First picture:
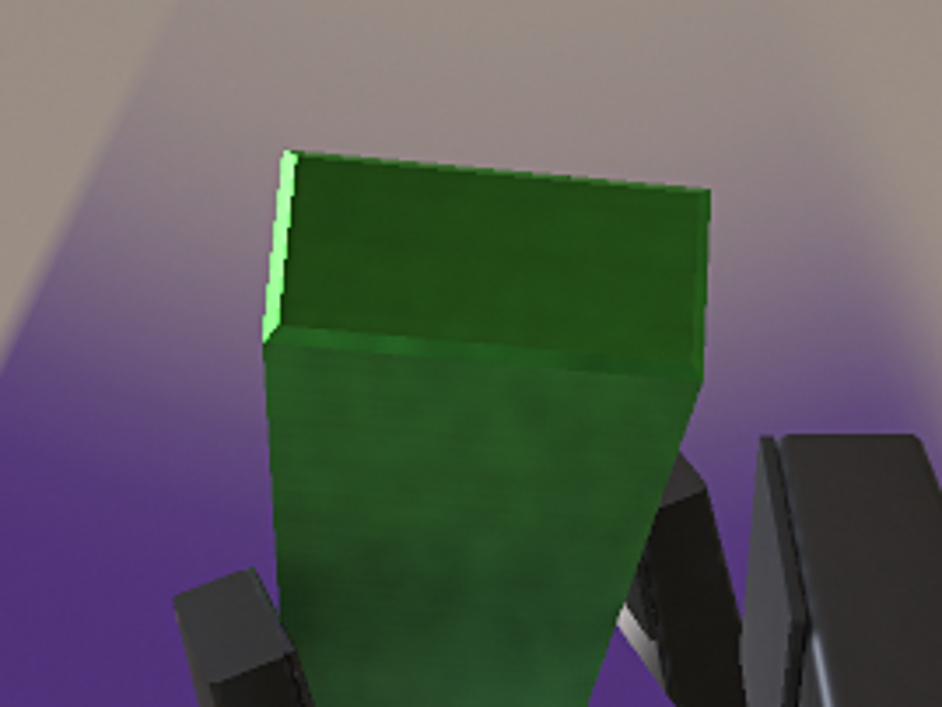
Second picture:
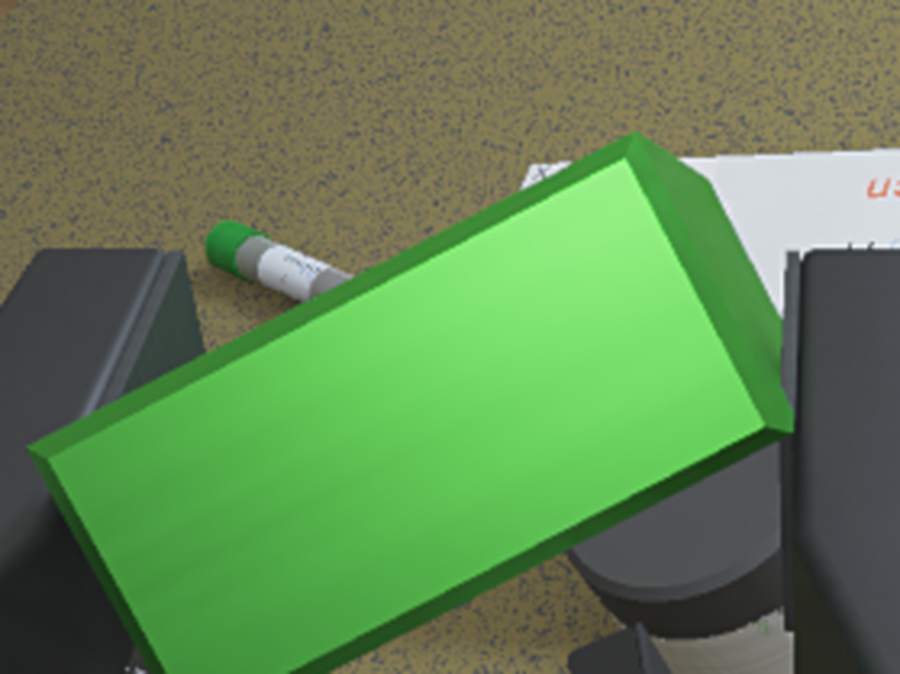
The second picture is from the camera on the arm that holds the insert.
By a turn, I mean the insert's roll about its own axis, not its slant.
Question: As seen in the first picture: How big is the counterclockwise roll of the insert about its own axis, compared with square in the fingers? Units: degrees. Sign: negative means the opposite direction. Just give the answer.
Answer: -27.3

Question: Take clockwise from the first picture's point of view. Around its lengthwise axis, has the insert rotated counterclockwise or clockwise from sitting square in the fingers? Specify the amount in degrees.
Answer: 27.3° clockwise

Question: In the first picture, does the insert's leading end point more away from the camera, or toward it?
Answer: toward

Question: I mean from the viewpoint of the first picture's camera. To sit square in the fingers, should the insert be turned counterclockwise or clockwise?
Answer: counterclockwise

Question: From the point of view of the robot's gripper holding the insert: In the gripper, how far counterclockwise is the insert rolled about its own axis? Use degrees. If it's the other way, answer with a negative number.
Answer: +27.3
